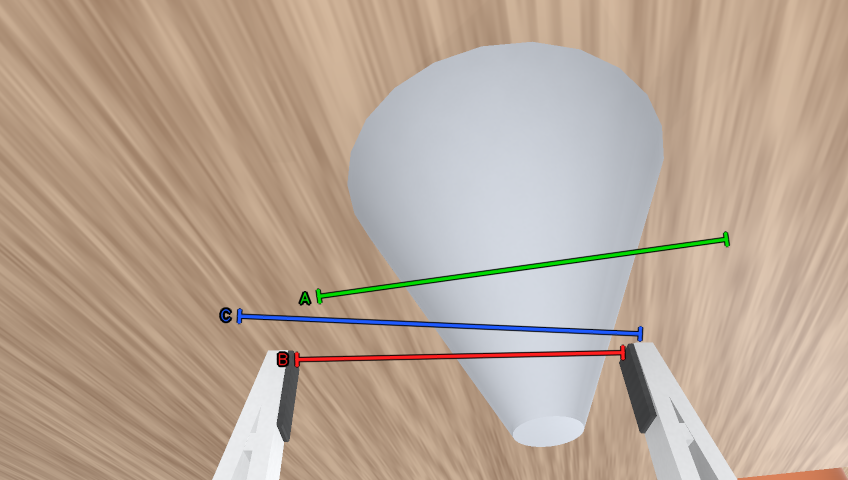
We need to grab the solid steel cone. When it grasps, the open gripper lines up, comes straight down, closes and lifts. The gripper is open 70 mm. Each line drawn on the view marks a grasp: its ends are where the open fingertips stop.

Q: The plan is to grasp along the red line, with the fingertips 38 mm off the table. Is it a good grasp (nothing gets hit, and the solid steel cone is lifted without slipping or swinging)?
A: No
